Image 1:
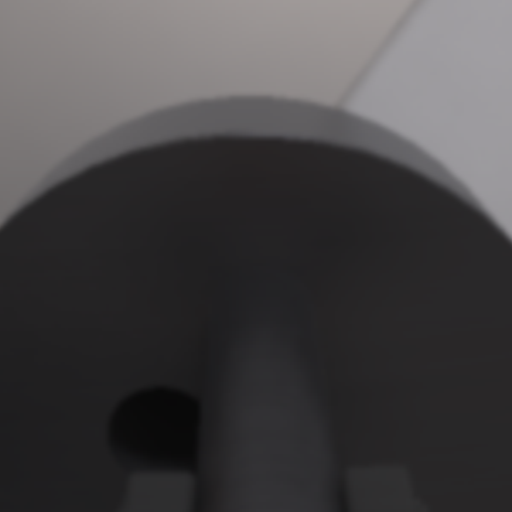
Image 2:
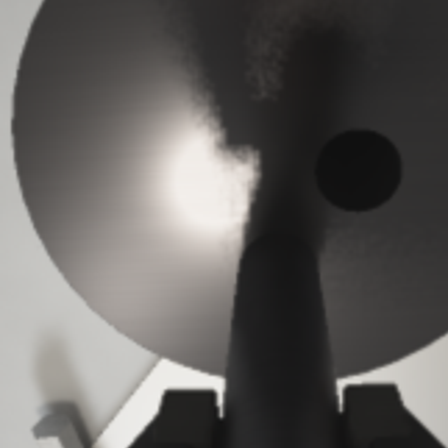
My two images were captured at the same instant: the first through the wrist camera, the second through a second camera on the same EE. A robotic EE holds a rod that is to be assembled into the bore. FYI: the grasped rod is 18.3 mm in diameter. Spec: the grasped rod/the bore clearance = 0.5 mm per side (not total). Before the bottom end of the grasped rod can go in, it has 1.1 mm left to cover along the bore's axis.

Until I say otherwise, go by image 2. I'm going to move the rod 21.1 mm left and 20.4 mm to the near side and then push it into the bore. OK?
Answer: Not yet. That move goes the wrong way. Tilt the rod's back end 6 degrees to the far side, pivoting on its tip. Shift the rod 21.1 mm right and 20.4 mm to the near side. Then guide it straight in.

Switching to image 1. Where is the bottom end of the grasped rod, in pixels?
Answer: [261, 314]

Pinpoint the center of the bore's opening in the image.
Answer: [161, 435]

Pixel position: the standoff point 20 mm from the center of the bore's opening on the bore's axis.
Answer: [153, 478]

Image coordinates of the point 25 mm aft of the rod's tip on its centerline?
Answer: [263, 373]

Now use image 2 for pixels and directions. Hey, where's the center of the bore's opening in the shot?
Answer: [359, 171]

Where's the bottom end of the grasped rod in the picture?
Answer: [278, 271]

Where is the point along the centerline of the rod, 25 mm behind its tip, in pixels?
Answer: [278, 315]

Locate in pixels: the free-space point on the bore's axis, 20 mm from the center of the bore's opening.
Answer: [370, 204]

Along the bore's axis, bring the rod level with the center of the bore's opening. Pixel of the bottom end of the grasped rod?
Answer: [278, 269]

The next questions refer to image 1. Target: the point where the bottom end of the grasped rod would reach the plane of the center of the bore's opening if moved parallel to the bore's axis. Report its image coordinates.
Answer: [261, 312]

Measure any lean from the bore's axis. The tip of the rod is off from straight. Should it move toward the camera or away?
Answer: away

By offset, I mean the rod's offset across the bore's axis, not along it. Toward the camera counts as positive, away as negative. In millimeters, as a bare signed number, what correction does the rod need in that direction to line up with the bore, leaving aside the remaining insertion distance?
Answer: -25.1

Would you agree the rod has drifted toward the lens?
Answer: Yes
